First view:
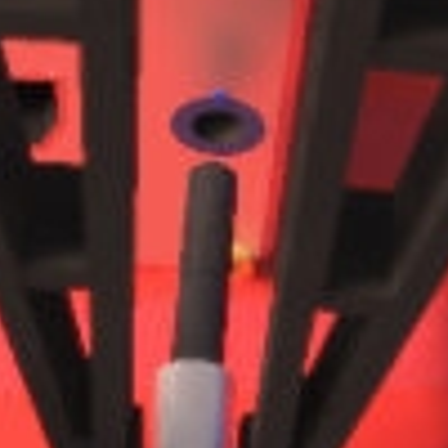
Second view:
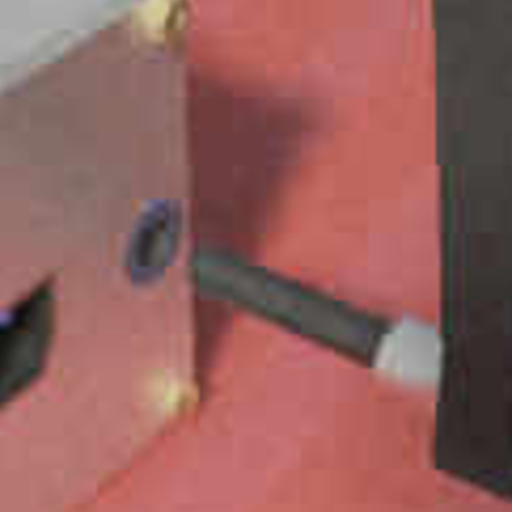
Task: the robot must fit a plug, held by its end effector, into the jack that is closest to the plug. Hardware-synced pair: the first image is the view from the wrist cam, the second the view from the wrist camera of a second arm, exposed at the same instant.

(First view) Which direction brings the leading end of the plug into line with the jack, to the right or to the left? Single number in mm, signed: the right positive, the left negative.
0
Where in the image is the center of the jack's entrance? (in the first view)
[218, 127]
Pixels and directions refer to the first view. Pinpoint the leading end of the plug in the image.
[213, 171]
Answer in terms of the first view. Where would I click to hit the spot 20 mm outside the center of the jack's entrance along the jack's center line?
[207, 257]
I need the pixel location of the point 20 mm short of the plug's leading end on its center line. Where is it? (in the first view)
[202, 307]
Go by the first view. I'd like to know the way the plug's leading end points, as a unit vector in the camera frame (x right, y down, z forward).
[0.08, -0.92, 0.39]
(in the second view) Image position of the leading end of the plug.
[197, 264]
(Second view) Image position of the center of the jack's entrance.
[154, 243]
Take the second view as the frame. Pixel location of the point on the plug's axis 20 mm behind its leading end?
[326, 321]
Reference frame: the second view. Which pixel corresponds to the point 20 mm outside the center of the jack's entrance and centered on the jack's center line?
[279, 300]
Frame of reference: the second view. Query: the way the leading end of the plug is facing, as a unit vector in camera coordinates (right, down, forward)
[-0.81, -0.32, 0.48]
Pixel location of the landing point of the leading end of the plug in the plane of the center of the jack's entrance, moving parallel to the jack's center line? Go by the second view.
[154, 244]
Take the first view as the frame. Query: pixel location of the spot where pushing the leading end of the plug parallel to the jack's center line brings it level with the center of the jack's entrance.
[217, 127]
